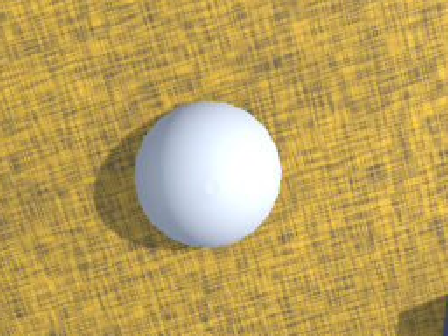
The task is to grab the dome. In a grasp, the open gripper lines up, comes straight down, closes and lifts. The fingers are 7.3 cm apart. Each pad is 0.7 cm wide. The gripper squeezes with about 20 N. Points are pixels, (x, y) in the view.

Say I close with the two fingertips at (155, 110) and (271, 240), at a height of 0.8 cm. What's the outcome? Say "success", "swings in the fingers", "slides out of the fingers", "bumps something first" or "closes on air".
success
